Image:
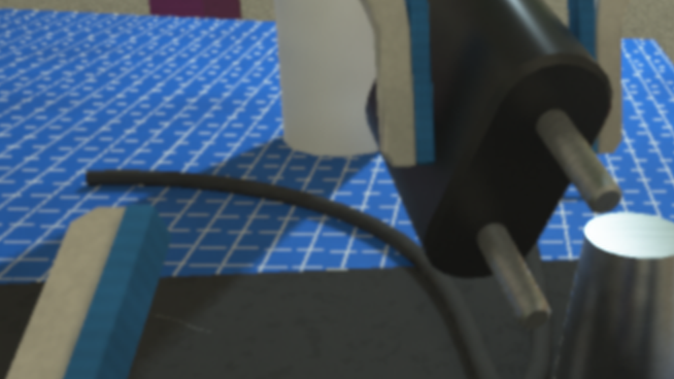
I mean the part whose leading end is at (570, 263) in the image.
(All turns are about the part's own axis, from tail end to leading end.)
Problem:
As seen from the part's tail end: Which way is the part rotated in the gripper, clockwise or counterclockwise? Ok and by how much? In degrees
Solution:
counterclockwise, 18 degrees
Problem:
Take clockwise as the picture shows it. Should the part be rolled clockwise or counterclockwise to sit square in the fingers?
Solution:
counterclockwise
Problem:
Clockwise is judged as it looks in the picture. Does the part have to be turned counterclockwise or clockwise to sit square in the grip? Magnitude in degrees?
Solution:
counterclockwise, 18 degrees
